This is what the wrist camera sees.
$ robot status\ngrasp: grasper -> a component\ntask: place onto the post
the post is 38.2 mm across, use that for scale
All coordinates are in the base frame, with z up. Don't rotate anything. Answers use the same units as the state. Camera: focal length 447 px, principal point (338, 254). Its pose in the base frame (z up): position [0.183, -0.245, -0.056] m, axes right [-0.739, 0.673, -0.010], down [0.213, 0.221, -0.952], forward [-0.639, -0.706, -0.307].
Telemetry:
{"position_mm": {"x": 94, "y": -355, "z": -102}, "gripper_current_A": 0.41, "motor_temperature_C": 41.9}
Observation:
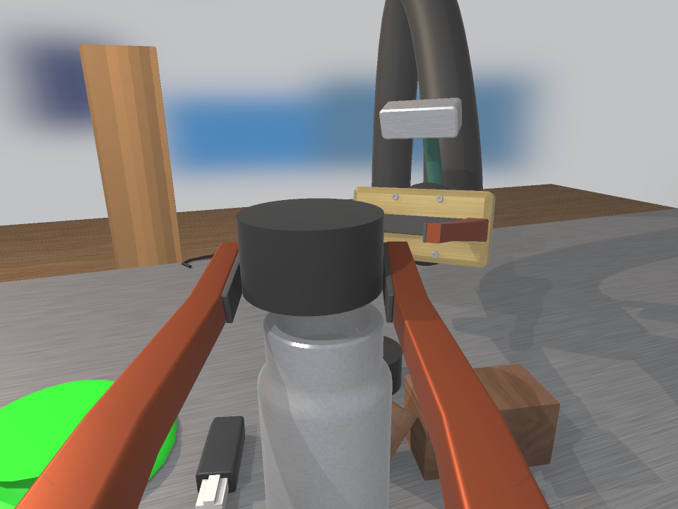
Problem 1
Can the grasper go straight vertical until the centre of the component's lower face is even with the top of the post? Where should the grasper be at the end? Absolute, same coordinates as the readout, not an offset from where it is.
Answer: {"x": 94, "y": -355, "z": -112}
